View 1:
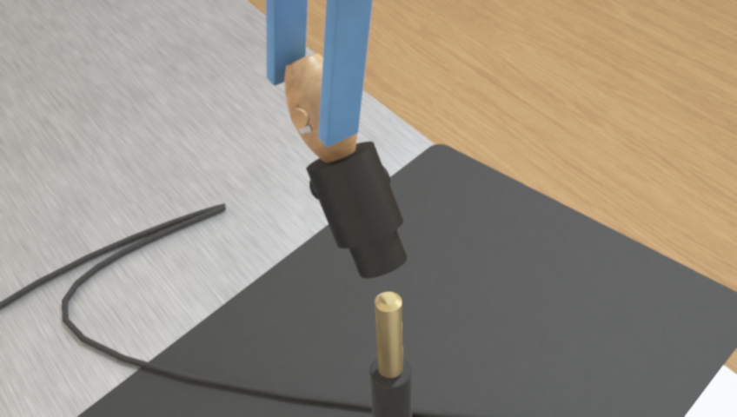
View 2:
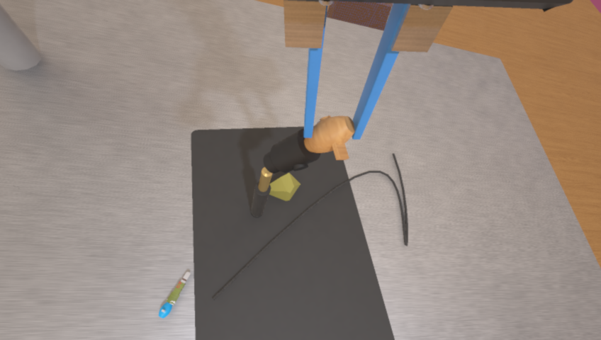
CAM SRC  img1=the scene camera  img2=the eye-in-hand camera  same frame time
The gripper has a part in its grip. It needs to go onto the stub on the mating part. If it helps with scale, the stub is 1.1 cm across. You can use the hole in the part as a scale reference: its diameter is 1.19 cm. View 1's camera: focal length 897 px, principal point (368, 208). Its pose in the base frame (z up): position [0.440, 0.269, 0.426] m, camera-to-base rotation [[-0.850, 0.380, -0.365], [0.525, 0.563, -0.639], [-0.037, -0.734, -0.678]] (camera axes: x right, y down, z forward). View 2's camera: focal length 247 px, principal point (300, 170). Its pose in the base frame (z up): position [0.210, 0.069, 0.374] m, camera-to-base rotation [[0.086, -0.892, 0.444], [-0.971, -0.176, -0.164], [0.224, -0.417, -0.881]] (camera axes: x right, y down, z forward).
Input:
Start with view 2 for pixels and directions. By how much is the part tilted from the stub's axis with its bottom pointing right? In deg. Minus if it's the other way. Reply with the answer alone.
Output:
-32

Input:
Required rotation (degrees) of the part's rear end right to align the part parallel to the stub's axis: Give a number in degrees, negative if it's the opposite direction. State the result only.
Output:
-32

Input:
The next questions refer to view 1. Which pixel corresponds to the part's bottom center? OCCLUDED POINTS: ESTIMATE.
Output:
(383, 266)

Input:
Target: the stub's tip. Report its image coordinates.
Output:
(388, 298)

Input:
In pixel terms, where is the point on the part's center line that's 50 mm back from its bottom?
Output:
(337, 150)

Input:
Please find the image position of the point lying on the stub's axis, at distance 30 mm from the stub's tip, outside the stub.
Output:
(386, 246)

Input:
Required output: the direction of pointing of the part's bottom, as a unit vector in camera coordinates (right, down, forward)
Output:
[0.35, 0.90, 0.24]

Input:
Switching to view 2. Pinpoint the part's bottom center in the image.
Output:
(271, 163)

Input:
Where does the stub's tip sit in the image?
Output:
(267, 170)

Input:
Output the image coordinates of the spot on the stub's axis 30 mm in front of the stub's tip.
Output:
(271, 156)

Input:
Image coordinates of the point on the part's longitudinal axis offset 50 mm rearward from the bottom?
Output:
(311, 143)

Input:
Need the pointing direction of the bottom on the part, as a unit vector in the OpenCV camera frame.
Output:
[-0.71, 0.30, 0.63]

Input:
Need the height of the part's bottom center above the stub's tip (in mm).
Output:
17 mm

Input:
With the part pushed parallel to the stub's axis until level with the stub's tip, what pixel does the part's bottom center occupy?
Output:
(269, 170)

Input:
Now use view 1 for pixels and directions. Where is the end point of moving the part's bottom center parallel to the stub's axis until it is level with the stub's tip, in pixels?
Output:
(384, 295)
